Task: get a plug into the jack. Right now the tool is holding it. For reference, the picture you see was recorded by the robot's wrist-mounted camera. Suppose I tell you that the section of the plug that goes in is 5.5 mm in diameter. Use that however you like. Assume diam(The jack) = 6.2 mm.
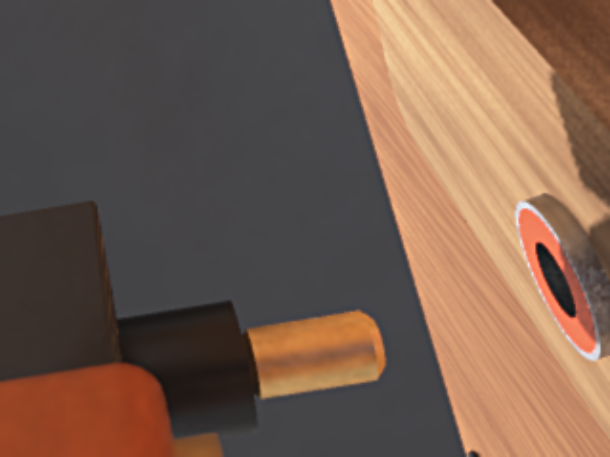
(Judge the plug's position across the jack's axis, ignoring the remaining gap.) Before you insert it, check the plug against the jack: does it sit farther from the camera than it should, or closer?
Farther
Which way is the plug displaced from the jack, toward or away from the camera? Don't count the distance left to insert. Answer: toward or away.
away
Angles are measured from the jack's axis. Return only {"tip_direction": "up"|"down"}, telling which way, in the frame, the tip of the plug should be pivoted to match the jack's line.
{"tip_direction": "up"}
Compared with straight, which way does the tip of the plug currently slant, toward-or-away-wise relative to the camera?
Away from the camera
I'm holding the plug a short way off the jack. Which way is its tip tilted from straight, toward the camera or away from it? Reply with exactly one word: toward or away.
away
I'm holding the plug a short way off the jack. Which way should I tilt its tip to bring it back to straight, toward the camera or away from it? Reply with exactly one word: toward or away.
toward
